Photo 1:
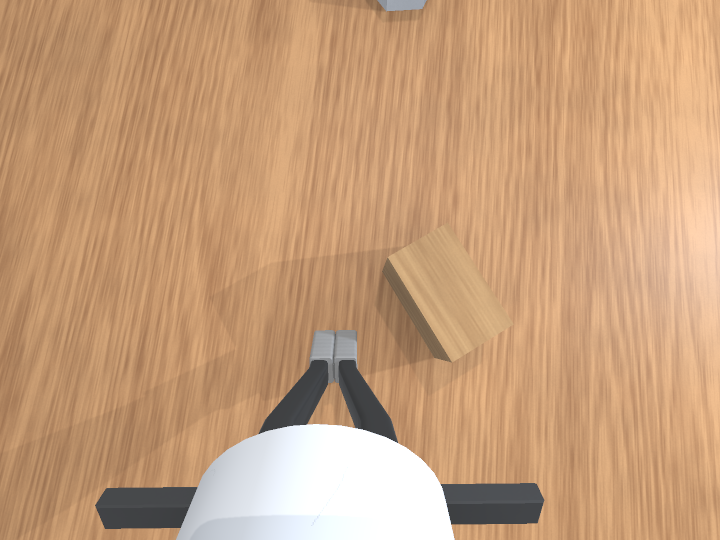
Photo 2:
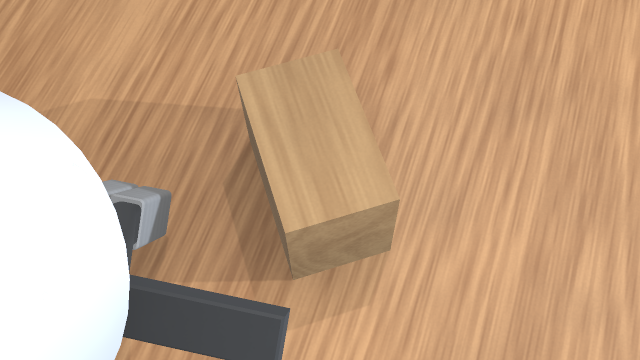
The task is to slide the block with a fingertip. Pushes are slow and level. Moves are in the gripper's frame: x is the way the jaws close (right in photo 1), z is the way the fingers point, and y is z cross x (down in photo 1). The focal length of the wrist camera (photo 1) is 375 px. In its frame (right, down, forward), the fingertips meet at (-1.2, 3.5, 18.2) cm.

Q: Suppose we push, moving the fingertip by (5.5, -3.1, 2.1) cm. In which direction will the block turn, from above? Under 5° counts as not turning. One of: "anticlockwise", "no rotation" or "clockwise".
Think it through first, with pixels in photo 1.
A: The push goes from (335, 342) to (444, 265).
In photo 1, it goes mostly right.
The center of mass is at (440, 294).
The push's line passes above the center of mass.
Pushing right, above the center of mass, turns it clockwise.
Answer: clockwise

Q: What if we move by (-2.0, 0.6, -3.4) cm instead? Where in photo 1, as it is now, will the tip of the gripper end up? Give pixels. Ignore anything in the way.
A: (283, 401)

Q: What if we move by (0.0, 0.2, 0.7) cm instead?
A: (336, 337)
